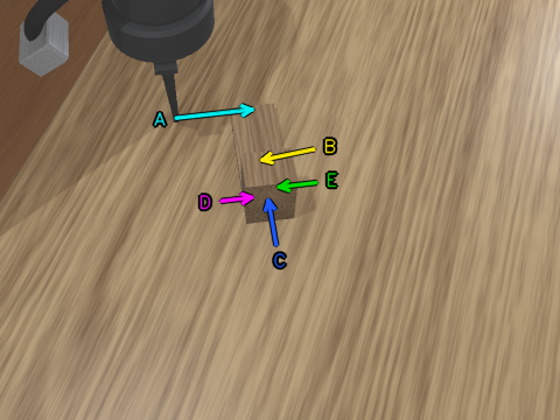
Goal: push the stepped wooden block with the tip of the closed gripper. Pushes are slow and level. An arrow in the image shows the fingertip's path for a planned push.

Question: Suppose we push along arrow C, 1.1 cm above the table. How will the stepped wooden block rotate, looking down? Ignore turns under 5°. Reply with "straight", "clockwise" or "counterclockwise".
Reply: straight
